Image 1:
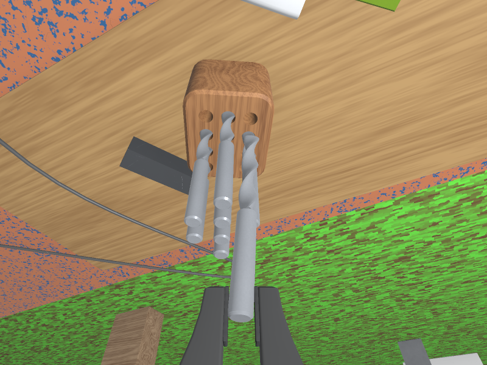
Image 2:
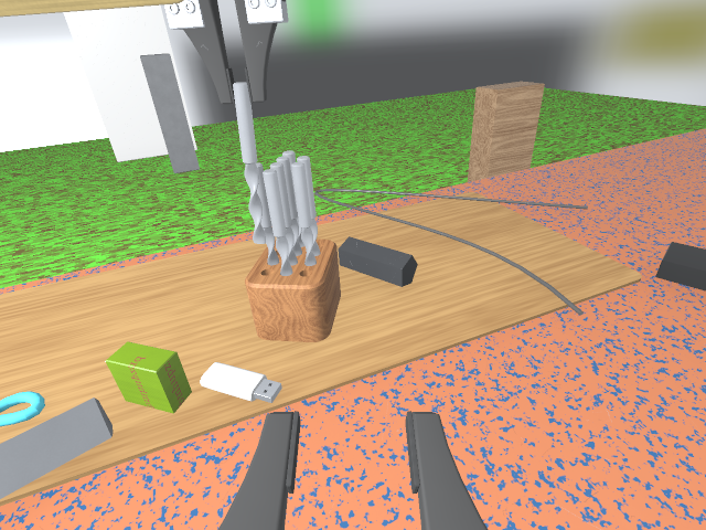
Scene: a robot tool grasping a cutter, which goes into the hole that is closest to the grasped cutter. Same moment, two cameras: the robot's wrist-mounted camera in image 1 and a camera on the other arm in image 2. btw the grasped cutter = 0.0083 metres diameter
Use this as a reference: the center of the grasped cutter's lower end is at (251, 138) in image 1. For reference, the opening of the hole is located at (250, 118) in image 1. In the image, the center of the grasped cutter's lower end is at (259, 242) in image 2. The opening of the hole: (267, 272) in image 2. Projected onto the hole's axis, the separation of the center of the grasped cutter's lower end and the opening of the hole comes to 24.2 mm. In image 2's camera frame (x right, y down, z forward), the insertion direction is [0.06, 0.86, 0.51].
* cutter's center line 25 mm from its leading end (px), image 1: (249, 169)
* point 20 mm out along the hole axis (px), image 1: (251, 138)
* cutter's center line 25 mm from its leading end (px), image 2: (255, 205)
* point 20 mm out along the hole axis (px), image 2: (262, 246)
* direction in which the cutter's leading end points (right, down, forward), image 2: [-0.01, 0.87, 0.49]
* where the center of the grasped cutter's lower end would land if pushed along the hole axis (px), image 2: (266, 274)
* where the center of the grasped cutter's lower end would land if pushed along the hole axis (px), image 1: (250, 114)

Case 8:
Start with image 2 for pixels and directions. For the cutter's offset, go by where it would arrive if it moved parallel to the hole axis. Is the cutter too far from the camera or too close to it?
Too close to the camera, by 2.8 mm.

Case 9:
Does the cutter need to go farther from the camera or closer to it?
Farther from the camera, by 2.8 mm.

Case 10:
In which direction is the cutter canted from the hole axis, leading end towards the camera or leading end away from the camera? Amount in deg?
0 degrees

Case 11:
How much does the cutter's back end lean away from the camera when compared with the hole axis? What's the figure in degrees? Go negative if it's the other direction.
0

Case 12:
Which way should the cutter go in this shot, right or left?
It should go right.

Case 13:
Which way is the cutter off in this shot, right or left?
It's off to the left.

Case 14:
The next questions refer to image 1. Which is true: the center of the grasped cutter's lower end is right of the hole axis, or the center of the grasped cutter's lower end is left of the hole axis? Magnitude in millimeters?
0.3 mm right
